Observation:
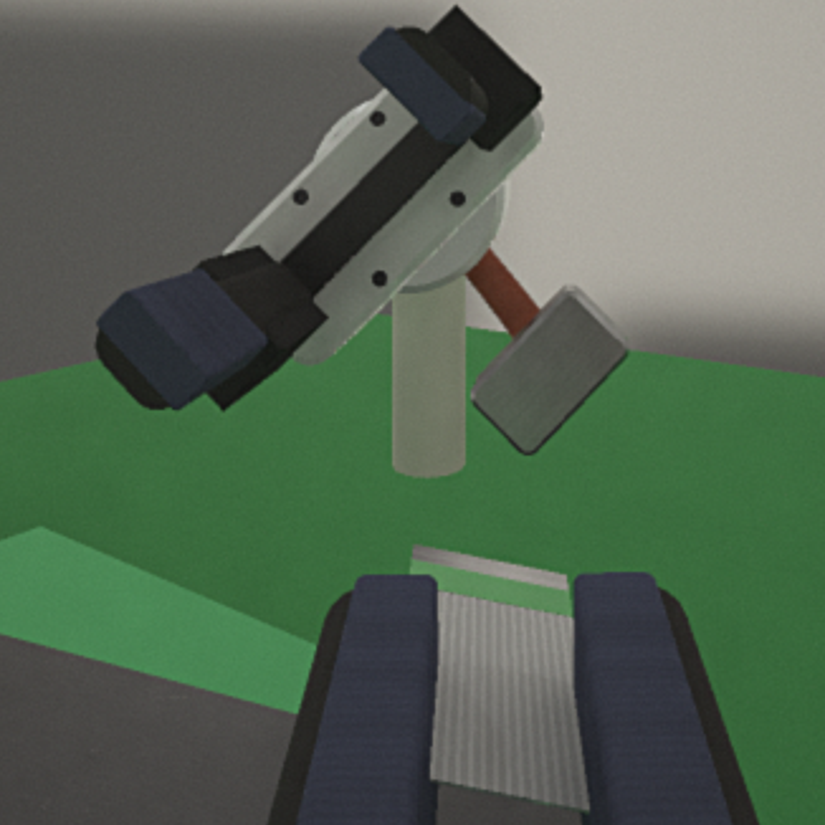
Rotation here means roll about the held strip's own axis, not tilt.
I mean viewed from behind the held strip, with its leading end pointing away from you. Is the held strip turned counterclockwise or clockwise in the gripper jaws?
Clockwise
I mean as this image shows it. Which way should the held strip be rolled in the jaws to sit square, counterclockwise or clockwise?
Counterclockwise
